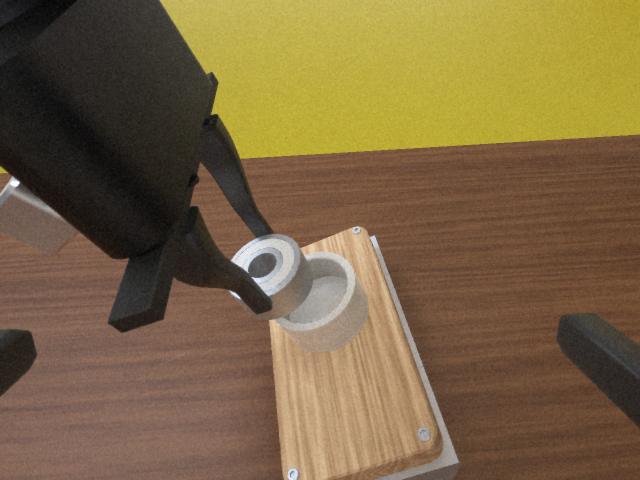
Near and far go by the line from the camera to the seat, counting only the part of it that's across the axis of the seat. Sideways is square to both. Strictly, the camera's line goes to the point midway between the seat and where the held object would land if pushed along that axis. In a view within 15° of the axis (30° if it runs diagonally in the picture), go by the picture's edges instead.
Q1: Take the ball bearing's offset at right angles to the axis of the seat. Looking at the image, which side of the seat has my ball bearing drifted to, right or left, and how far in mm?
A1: Left, 11.9 mm
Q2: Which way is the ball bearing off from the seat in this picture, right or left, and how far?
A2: Left, 11.9 mm
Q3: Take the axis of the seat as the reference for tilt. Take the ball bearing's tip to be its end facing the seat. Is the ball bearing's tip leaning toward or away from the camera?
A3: It's leaning away from the camera.
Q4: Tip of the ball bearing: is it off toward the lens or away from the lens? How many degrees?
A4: Away from the lens, 2°
